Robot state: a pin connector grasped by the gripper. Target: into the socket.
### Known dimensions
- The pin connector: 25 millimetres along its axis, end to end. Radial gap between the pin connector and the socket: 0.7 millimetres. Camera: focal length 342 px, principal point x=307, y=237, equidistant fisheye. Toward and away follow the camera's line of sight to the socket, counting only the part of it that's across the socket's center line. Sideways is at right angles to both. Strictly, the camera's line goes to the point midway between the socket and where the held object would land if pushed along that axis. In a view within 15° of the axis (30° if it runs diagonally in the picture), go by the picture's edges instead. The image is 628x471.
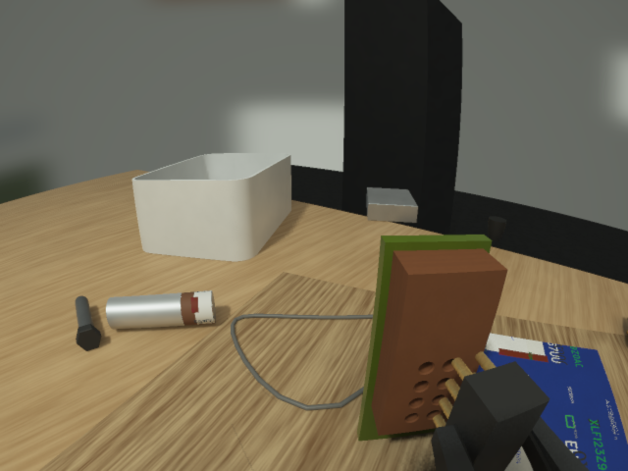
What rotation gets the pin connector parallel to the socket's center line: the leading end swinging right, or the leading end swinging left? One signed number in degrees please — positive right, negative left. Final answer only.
+6
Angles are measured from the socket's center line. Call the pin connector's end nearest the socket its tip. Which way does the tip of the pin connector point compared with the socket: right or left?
Left
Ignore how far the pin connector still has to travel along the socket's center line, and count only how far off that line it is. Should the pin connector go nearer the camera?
No
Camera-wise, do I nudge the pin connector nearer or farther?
farther
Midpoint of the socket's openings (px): x=430, y=393
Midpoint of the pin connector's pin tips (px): x=457, y=388
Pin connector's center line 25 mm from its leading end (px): x=500, y=451
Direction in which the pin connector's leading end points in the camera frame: [-0.16, -0.35, 0.92]
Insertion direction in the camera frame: [-0.03, -0.36, 0.93]
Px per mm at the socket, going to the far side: 1.8
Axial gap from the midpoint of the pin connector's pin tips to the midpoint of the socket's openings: 7.5 mm
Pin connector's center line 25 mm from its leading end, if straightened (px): x=489, y=454
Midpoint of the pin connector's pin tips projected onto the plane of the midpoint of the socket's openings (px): x=449, y=372
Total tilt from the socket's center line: 7°
